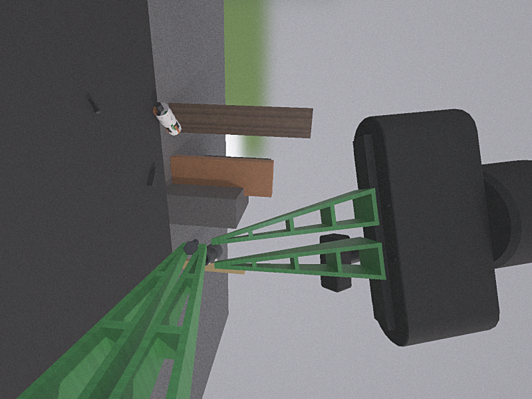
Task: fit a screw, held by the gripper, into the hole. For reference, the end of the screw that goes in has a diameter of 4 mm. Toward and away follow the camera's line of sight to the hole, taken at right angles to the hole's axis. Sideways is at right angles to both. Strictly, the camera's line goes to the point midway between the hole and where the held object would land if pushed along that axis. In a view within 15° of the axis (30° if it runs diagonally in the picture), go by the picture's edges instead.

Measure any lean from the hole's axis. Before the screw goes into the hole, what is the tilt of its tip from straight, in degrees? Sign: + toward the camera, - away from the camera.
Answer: -9°
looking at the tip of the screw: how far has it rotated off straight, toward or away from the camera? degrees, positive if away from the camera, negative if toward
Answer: +9°
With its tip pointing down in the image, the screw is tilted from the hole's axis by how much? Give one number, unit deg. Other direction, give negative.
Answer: -6
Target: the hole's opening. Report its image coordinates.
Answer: (204, 258)
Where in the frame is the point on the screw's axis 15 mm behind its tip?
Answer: (191, 247)
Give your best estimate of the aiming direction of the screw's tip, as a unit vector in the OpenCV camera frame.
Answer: [-0.14, 0.01, 0.99]
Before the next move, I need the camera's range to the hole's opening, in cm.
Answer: 15.3 cm
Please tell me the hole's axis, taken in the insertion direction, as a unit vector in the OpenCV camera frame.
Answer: [0.05, 0.02, 1.00]
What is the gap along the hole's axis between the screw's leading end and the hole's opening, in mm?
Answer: 2 mm
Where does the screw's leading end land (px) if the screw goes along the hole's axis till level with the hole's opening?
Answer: (196, 241)
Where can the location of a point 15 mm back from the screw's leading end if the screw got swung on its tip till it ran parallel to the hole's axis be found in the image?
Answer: (185, 246)
